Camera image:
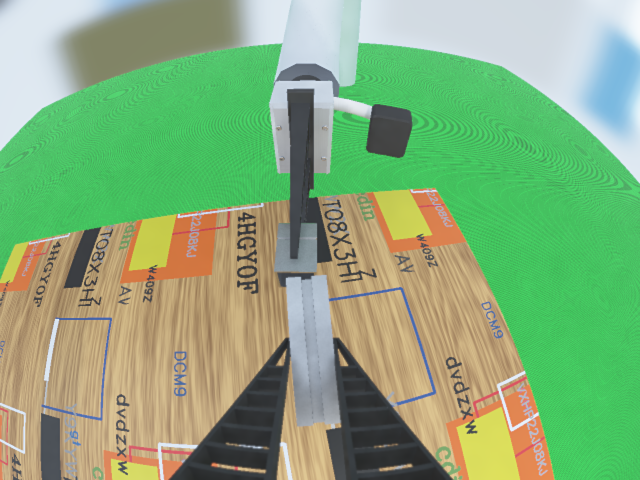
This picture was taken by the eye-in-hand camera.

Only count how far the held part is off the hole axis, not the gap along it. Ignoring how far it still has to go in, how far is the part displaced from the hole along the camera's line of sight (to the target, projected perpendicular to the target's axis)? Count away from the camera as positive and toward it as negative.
-15.5 mm
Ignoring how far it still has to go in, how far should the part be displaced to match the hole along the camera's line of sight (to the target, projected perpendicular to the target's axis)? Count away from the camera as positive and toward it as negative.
+15.5 mm
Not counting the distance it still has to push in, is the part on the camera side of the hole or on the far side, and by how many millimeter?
On the camera side, 15.5 mm.
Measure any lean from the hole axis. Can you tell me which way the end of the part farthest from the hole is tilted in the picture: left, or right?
Right
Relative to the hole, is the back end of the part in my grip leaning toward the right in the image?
Yes
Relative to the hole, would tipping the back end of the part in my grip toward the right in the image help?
No
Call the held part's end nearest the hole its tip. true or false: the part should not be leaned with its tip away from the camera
false
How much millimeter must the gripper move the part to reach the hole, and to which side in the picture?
5.6 mm to the left
